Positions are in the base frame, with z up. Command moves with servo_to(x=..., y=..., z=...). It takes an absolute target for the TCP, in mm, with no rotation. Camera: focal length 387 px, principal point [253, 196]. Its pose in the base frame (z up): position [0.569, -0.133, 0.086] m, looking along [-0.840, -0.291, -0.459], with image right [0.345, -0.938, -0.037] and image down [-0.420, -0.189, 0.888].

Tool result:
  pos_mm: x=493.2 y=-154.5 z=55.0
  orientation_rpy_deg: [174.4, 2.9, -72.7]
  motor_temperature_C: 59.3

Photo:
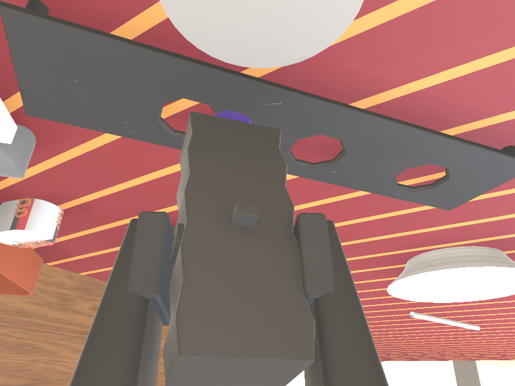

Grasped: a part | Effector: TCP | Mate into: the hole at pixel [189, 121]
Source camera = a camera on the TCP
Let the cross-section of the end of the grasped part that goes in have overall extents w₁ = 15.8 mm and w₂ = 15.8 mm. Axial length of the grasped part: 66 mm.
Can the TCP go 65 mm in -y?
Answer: servo_to(x=493.2, y=-219.5, z=55.0)
